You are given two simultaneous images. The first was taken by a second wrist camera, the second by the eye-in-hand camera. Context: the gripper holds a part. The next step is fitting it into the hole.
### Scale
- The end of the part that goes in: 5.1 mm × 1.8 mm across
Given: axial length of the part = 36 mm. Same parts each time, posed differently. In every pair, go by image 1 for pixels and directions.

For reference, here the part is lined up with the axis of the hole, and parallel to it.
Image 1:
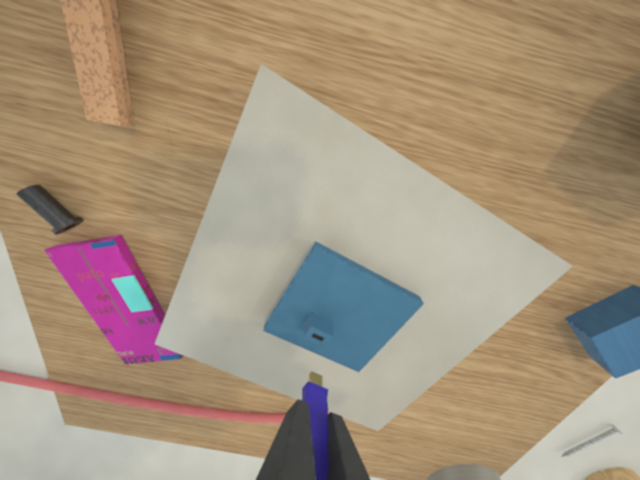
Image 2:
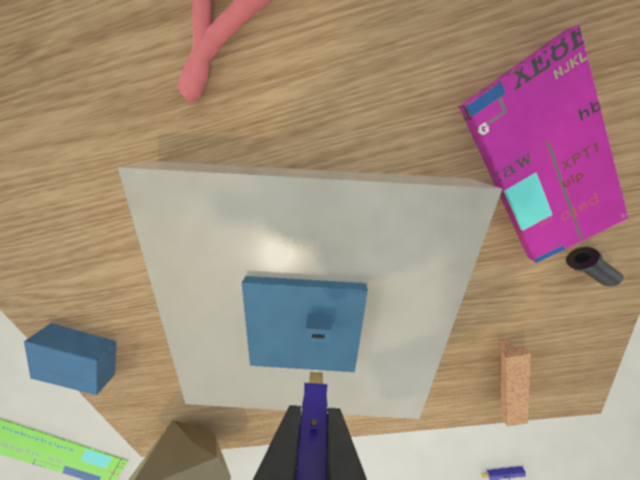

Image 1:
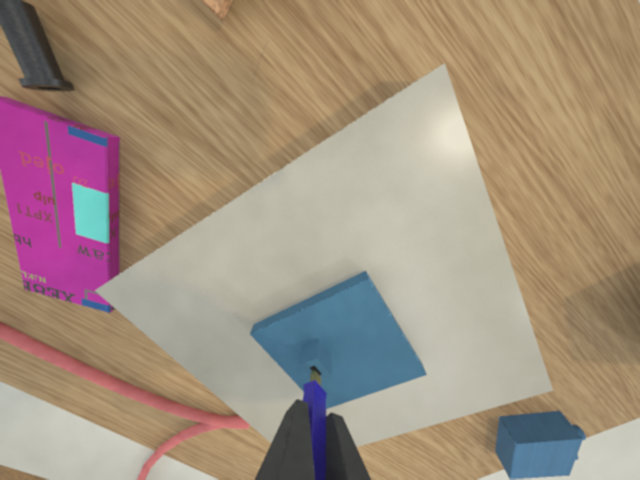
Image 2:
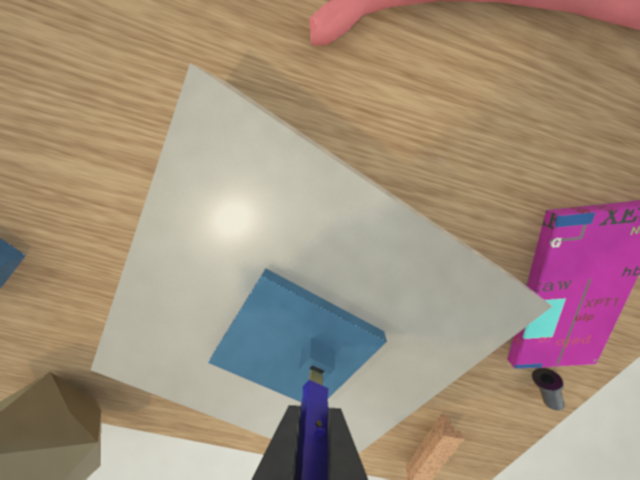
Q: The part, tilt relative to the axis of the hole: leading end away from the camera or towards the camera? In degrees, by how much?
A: 0°
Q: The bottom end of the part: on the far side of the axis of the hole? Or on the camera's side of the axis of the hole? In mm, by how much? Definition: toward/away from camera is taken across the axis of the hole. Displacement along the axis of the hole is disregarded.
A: Far side, 0.1 mm
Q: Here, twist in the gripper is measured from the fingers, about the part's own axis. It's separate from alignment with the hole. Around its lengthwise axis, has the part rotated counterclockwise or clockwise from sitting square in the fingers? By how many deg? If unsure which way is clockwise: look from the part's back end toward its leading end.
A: Clockwise, 29°
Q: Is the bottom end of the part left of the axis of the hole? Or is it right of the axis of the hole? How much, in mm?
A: Right, 0.2 mm
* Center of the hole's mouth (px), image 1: [315, 370]

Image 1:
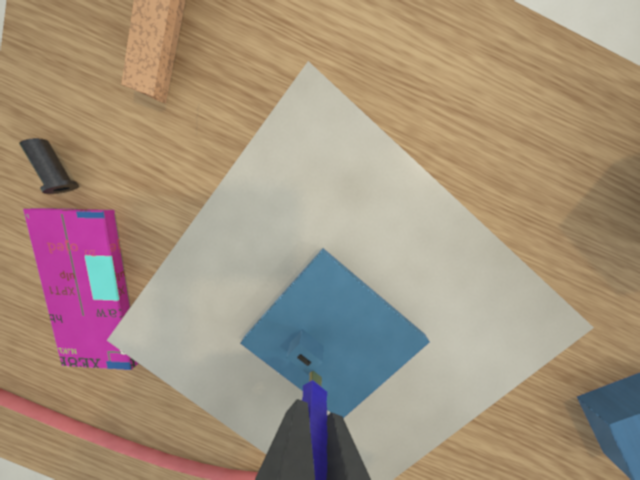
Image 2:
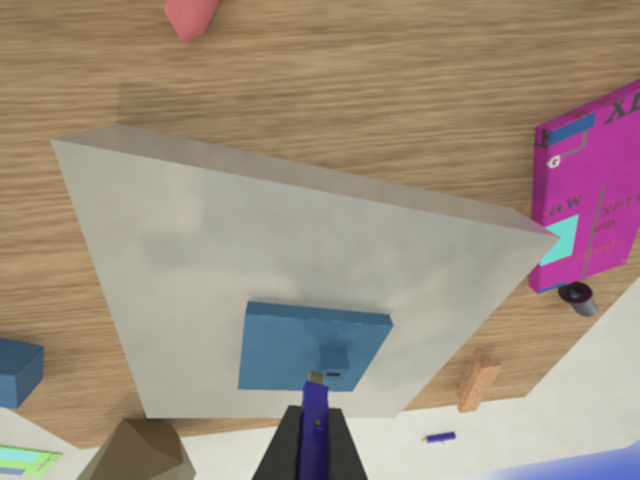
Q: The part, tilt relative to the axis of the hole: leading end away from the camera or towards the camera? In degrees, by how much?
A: Towards, 11°
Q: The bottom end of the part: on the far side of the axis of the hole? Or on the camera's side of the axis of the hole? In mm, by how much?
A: Far side, 5.1 mm
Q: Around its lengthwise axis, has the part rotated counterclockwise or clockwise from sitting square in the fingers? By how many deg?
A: Clockwise, 19°
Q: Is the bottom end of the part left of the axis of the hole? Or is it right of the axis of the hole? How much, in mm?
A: Right, 5.1 mm
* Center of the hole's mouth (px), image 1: [304, 359]

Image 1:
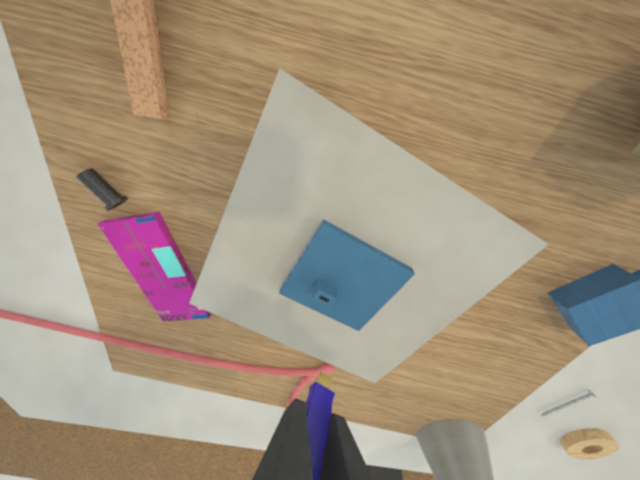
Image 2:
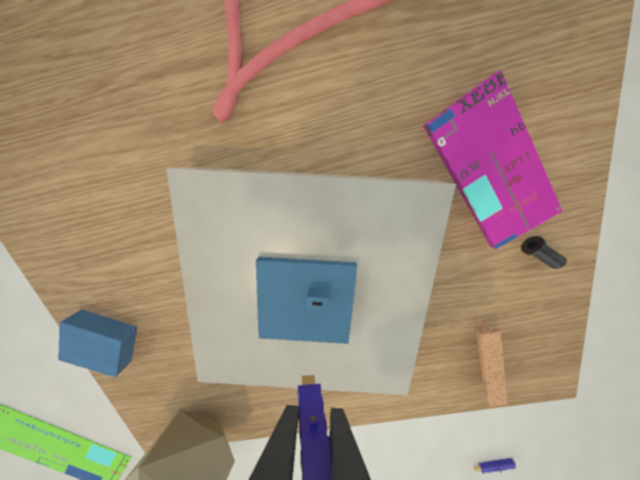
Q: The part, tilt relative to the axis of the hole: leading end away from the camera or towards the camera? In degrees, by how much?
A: Away, 2°
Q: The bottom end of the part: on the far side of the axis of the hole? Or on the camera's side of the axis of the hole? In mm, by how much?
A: Camera's side, 2.3 mm
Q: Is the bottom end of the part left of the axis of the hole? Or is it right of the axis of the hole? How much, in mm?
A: Right, 3.1 mm
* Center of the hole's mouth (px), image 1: [324, 299]

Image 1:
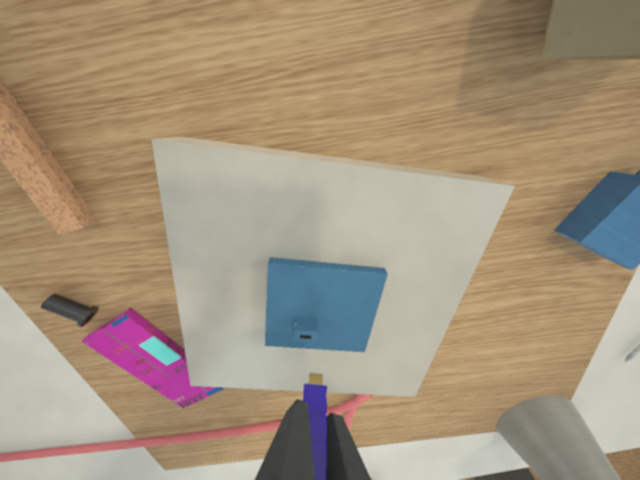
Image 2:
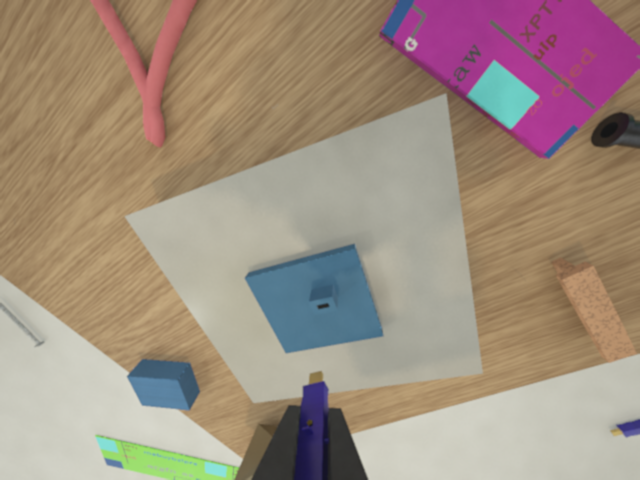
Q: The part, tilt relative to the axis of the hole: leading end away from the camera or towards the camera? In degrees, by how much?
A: Away, 1°
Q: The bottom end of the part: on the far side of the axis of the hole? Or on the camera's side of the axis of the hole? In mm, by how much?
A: Camera's side, 8.9 mm
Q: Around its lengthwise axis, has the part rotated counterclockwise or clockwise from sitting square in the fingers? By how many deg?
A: Counterclockwise, 24°
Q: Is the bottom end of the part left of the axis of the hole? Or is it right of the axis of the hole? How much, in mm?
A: Right, 4.5 mm
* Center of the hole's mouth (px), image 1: [305, 336]

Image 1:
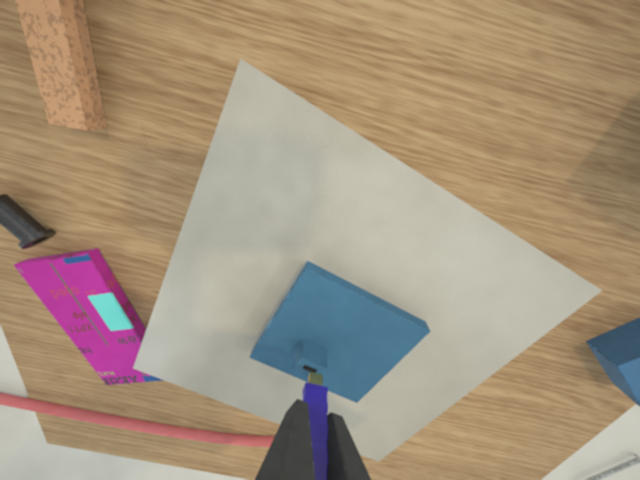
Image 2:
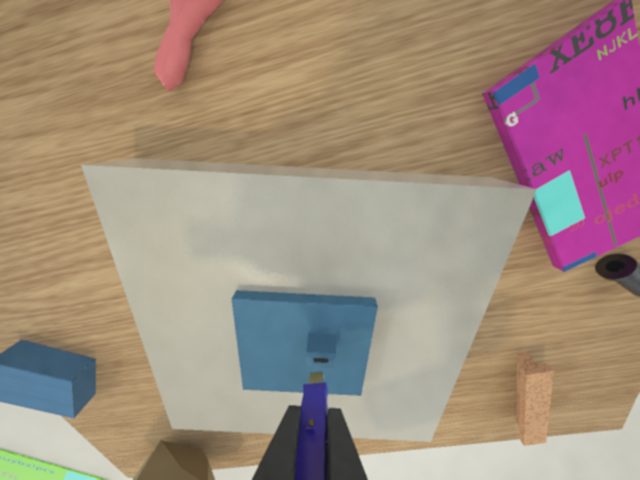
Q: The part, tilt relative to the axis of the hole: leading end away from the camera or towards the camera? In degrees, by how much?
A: 0°
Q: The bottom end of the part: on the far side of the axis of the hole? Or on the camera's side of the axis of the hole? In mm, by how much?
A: Camera's side, 1.9 mm
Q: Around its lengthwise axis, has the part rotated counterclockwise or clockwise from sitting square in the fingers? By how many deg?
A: Counterclockwise, 13°
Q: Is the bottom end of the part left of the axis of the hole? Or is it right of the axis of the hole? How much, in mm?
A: Right, 2.6 mm
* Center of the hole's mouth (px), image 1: [309, 369]
